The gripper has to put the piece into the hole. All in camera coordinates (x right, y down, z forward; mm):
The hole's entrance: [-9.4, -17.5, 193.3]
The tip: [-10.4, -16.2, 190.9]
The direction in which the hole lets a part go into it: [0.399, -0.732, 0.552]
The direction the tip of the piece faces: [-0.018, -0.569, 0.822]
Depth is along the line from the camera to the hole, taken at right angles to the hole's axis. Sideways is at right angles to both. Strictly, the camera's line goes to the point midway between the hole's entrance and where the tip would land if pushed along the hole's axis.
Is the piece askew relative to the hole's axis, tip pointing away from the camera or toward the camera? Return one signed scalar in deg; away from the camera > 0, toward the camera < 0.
+27
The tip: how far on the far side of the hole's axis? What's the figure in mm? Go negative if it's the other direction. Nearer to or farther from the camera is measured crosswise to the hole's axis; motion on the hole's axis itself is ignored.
-1.0
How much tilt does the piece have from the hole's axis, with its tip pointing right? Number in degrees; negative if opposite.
-14
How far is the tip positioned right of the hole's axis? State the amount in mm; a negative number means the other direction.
-0.4
